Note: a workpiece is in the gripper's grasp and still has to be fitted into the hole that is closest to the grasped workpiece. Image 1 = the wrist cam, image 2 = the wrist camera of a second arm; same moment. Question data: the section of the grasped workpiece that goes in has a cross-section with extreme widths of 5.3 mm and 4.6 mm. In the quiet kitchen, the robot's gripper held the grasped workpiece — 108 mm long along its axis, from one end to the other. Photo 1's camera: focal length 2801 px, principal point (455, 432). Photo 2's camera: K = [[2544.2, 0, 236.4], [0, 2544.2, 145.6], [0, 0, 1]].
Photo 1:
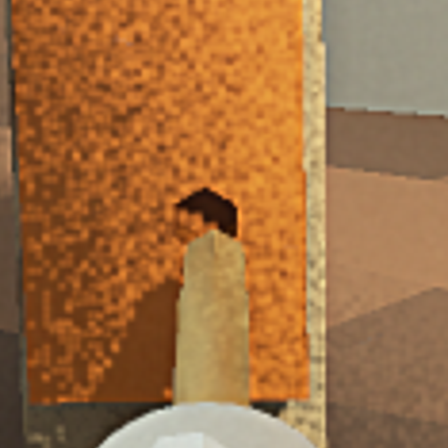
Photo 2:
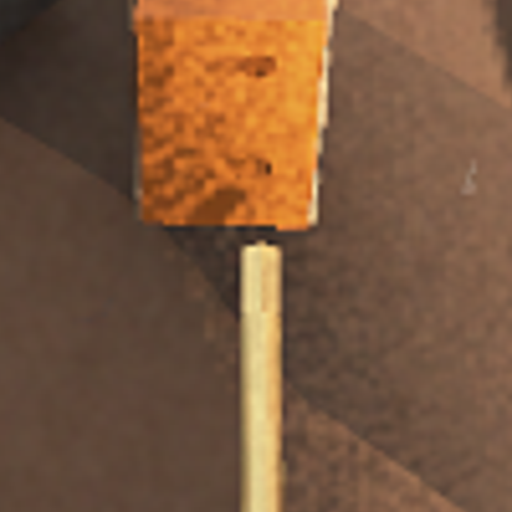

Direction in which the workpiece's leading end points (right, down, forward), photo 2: [0.00, -0.89, 0.45]
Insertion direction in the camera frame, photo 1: [-0.05, -0.30, 0.95]
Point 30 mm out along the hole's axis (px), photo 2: (249, 365)
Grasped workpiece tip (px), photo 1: (215, 259)
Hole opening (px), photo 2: (252, 167)
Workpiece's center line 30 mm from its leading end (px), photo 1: (211, 402)
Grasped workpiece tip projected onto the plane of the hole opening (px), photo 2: (261, 168)
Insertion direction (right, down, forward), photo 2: [0.02, -0.85, 0.53]
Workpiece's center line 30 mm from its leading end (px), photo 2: (262, 464)

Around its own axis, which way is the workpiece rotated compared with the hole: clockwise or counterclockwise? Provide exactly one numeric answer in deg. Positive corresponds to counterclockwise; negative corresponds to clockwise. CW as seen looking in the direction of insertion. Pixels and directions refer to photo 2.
0
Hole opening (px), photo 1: (205, 221)
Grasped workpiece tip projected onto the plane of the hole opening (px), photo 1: (219, 222)
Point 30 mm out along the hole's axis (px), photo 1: (191, 315)

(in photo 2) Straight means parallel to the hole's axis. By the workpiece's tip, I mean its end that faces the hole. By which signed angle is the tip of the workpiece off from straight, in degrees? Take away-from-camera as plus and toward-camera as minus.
-5°

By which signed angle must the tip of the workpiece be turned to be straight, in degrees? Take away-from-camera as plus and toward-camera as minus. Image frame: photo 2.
+5°
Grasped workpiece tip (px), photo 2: (260, 250)
